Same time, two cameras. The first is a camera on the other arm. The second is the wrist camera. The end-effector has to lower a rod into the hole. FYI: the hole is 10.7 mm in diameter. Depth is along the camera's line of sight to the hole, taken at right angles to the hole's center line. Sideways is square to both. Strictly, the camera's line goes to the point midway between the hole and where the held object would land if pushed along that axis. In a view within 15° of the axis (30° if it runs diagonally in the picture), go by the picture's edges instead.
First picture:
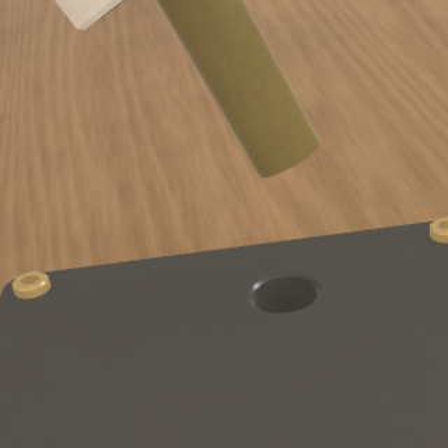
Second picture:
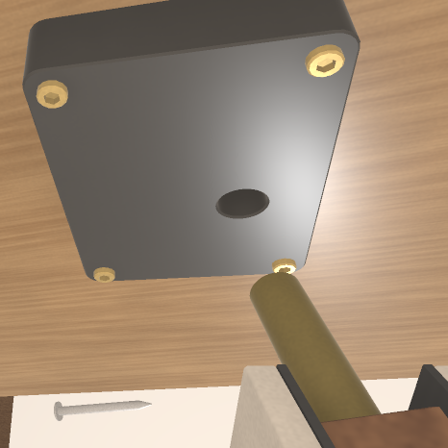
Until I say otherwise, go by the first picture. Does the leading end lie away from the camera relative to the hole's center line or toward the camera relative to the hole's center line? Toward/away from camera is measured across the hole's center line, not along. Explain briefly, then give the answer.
The first picture: leading end at (289, 158), hole at (284, 292)
The second picture: leading end at (274, 291), hole at (242, 204)
Let g be the gap along the axis, d the offset away from the first picture's camera, and s the offset to the right in the first picture
s ≈ 3.6 mm
In the first picture it looks 19.3 mm out along the axis: 0.85 g + 0.53 d - 0.01 s = 19.3
In the second picture it looks 3.5 mm across the axis (right is positive): 0.99 d - 0.13 s = 3.5
Solving: g = 20.2 mm, d = 4.0 mm
So: Away
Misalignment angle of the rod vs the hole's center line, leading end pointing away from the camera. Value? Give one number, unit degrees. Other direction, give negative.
-10
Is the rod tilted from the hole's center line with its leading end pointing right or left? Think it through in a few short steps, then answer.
Leading end at (289, 158)
20 mm back along its center line: (217, 30)
If it were straight, that would be at (269, 19)
The difference has a component of 53.8 px left
At about 7.38 px/mm, that's 53.8 / 7.38 = 7.3 mm
Its rear end leans asin(7.3 / 20) = 21° that way, so its leading end points right
So: Right
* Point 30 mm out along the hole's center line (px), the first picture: (255, 108)
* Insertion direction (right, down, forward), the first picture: [0.07, 0.77, 0.64]
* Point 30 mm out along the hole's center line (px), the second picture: (263, 328)
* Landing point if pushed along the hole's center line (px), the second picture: (259, 212)
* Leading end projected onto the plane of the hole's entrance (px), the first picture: (305, 276)
